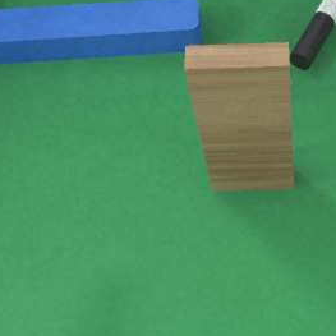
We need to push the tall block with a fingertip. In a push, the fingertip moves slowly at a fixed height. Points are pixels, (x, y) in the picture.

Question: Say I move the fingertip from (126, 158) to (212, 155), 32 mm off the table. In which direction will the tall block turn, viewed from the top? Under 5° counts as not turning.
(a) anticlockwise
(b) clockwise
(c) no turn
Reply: c
